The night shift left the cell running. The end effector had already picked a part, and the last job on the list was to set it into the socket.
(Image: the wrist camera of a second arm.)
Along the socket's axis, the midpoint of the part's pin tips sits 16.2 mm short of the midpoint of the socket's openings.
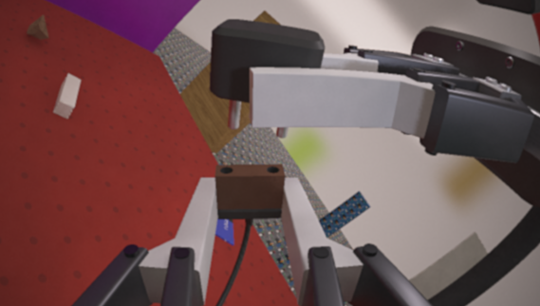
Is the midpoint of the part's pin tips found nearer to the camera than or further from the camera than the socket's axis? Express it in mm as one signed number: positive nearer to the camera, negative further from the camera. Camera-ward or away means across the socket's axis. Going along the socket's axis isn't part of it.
-2.4
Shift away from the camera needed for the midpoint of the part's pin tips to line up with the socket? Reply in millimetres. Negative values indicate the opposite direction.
-2.4
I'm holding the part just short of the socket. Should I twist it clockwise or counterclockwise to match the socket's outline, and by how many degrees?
Counterclockwise, 12 degrees.
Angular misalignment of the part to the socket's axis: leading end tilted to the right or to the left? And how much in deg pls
Left, 5 deg
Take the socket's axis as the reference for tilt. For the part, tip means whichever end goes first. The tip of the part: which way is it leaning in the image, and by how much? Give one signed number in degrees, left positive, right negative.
5°
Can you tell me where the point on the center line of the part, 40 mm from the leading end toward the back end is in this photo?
(270, 28)
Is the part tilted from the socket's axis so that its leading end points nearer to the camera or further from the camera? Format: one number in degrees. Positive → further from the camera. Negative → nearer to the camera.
9
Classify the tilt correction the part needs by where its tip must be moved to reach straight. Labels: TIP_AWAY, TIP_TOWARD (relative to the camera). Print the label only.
TIP_TOWARD
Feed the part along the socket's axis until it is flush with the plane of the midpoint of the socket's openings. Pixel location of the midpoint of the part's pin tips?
(256, 167)
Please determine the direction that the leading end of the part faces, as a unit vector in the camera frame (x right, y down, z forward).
[-0.09, 0.76, 0.64]
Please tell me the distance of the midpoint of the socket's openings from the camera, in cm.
11.5 cm
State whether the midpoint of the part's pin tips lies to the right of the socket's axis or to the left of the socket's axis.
Right
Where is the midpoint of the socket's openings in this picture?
(249, 170)
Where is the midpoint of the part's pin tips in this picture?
(257, 131)
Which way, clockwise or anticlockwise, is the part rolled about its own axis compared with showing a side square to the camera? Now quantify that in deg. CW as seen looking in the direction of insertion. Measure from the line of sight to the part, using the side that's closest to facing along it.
Clockwise, 5 deg
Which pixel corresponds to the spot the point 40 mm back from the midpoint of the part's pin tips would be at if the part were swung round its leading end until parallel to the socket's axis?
(259, 25)
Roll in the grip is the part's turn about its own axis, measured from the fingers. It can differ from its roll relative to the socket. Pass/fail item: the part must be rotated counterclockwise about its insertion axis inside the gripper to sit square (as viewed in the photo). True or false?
True
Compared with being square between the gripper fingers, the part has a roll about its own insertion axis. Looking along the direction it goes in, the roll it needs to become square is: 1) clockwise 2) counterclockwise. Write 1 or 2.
2
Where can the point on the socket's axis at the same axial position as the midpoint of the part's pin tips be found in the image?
(250, 133)
